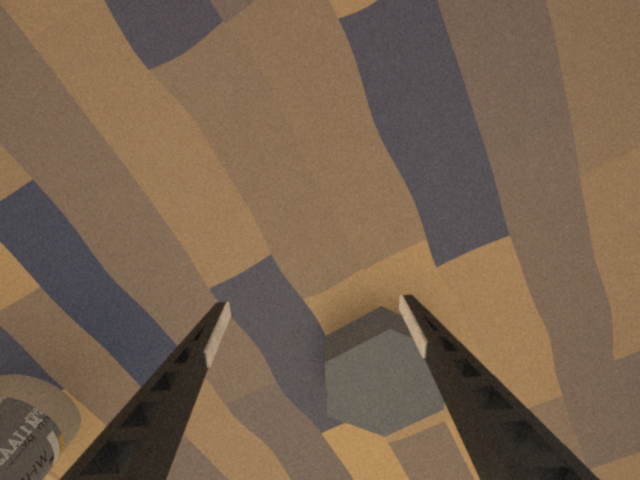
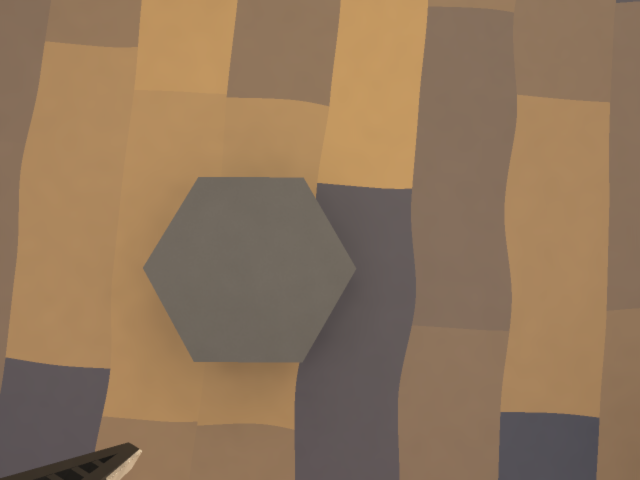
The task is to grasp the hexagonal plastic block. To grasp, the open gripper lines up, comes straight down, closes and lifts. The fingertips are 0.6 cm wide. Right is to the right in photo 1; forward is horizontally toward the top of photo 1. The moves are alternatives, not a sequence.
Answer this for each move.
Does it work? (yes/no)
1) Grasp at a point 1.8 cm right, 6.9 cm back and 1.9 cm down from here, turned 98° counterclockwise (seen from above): no
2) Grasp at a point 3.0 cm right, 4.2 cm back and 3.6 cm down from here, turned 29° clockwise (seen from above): no
